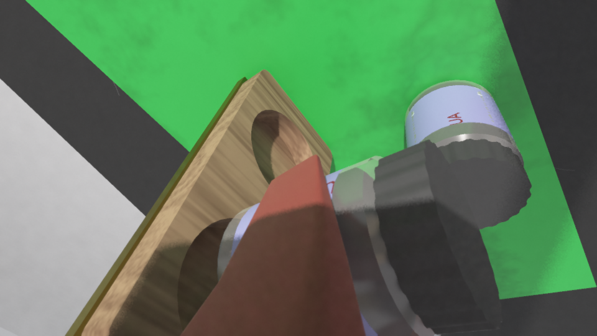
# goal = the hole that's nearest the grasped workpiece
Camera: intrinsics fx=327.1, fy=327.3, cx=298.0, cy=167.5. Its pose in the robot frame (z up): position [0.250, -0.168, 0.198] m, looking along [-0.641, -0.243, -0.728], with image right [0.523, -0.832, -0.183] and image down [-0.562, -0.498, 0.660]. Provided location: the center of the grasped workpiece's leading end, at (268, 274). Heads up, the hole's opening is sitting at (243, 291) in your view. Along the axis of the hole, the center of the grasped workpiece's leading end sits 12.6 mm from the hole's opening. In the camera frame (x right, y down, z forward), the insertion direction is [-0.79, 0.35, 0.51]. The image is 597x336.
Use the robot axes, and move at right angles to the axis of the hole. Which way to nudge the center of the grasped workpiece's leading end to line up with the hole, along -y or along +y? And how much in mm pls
2 mm -y
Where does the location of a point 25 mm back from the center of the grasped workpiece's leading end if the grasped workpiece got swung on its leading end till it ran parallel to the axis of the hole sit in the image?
(330, 259)
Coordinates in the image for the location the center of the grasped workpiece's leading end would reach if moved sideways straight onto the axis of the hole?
(270, 285)
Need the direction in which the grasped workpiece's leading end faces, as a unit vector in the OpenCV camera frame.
[-0.78, 0.35, 0.51]
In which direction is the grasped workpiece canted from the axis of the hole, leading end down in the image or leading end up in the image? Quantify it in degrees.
0°
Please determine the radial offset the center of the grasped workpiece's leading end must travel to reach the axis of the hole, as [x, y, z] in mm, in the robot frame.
[-0.7, -1.8, 3.1]
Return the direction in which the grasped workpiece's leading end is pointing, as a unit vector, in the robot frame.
[-0.94, 0.35, 0.00]
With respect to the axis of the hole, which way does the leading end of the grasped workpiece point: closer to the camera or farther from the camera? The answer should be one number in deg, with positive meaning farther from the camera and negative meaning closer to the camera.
0
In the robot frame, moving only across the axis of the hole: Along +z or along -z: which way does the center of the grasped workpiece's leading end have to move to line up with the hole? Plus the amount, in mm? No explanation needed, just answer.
3 mm +z
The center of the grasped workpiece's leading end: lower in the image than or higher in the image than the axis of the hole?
Higher
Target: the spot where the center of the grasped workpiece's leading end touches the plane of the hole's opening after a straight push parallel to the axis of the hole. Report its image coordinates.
(242, 280)
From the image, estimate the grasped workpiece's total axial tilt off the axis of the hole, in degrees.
0
